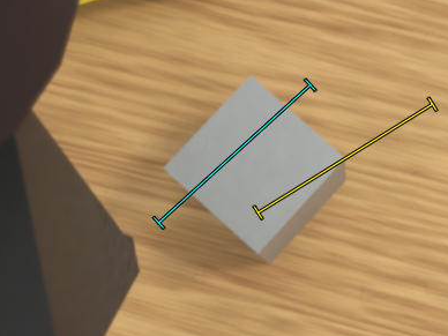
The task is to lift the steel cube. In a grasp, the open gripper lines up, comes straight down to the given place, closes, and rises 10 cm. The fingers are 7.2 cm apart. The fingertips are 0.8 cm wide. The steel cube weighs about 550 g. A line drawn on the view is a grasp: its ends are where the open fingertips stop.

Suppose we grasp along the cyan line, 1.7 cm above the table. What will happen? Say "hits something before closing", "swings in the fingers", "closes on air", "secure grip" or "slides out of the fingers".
secure grip
